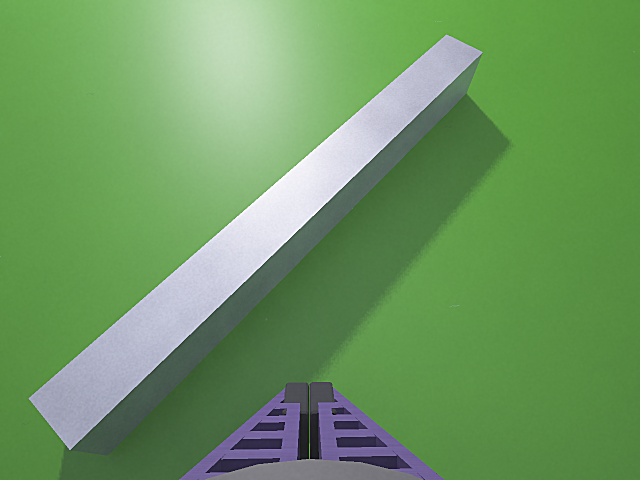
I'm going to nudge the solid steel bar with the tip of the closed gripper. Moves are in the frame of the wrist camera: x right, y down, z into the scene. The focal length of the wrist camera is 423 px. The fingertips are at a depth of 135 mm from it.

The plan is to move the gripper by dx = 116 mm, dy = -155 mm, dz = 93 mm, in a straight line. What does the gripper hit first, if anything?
Nothing

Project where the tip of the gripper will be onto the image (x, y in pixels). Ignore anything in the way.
(529, 49)
